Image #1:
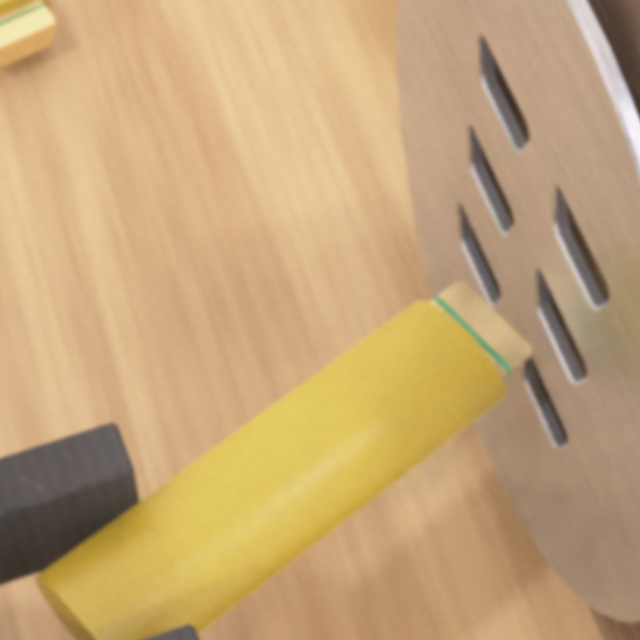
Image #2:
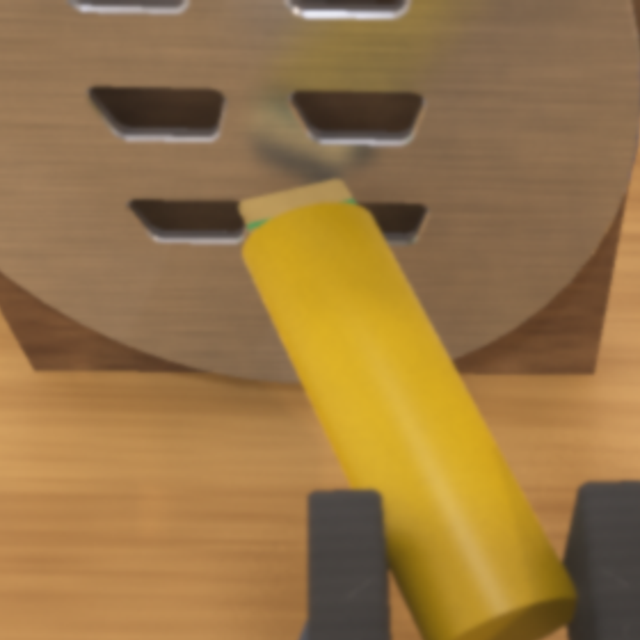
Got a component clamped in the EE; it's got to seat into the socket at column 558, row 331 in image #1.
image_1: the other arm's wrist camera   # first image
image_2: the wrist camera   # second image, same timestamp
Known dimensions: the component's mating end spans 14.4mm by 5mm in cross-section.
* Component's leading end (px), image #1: (494, 323)
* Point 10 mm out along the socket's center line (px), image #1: (484, 352)
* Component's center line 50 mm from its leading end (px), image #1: (205, 539)
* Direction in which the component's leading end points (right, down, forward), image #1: [0.75, -0.57, 0.34]
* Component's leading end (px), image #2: (292, 205)
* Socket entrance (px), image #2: (358, 118)
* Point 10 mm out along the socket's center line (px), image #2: (356, 177)
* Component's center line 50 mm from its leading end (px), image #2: (439, 496)
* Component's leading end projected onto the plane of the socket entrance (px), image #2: (293, 183)
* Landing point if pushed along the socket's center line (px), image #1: (521, 316)

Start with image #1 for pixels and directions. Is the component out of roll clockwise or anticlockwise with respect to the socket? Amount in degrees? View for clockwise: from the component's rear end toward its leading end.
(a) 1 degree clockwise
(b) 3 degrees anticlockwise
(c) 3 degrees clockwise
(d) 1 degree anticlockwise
c

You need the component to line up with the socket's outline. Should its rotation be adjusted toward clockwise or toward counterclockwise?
It should be adjusted toward counterclockwise.

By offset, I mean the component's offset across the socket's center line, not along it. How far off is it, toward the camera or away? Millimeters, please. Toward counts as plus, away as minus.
-13.5 mm

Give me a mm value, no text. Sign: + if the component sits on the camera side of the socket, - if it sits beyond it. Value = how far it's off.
-13.5

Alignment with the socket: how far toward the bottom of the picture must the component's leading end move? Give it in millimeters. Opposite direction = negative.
3.2

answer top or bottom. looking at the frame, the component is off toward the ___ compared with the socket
top

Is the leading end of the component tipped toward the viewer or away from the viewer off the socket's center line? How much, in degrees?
Away, 14 degrees

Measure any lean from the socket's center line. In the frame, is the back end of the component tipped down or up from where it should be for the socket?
down

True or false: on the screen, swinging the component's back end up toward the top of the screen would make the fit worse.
False

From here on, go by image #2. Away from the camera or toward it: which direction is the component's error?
Away from the camera.

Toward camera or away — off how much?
11.5 mm away from the camera.
